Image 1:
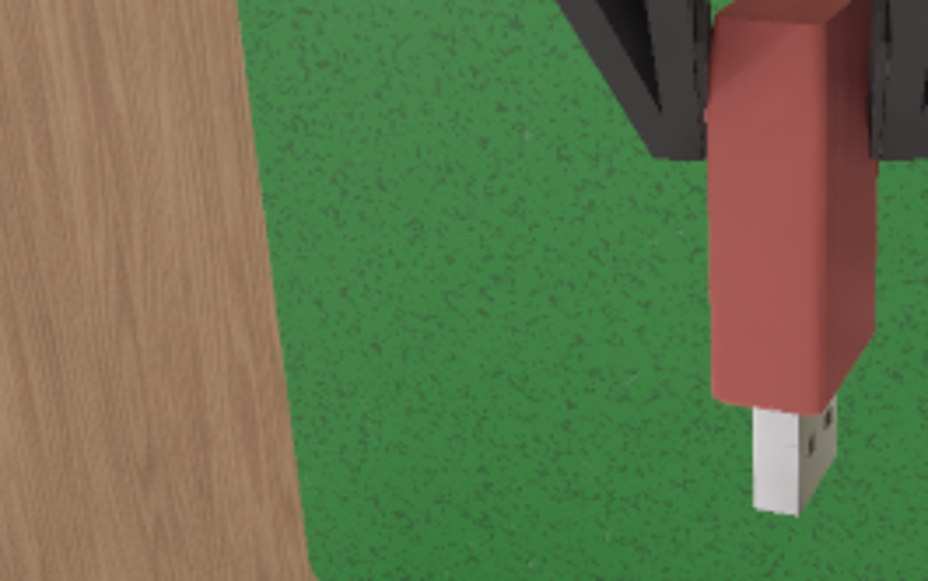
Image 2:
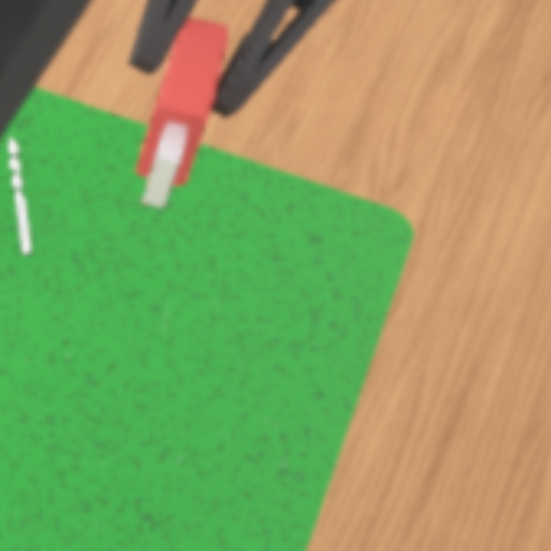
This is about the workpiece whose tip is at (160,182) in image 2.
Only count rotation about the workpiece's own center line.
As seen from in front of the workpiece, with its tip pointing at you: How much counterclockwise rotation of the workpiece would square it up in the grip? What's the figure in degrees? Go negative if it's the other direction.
-18
